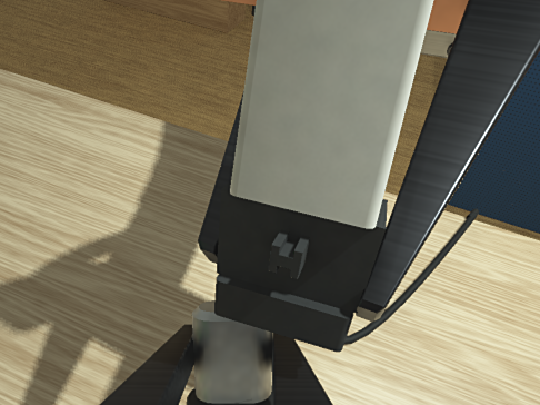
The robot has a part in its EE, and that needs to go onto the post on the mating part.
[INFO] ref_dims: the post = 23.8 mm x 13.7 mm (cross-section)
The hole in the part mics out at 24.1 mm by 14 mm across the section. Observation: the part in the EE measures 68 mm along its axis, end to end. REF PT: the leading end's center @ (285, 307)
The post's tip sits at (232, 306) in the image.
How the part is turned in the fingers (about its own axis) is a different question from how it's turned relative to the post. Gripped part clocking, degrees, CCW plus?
+7°

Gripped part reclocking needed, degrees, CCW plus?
-7°

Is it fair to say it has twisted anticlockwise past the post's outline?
No

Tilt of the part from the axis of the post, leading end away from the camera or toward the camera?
away

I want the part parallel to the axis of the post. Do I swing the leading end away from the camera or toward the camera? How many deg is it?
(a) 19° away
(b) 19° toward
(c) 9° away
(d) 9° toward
b

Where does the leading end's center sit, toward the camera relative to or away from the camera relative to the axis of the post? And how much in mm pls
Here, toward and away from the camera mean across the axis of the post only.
19 mm toward

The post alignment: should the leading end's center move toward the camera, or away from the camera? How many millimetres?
19 mm away

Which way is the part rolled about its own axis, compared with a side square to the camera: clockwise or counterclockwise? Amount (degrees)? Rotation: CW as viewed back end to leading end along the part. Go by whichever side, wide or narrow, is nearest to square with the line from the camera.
7° clockwise
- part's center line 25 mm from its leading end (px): (304, 213)
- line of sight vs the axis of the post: 69°
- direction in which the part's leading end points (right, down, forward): [-0.13, 0.83, 0.54]
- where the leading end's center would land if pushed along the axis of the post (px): (285, 333)
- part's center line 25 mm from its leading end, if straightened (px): (287, 202)
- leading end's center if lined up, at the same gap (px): (232, 284)
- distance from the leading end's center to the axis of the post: 24 mm
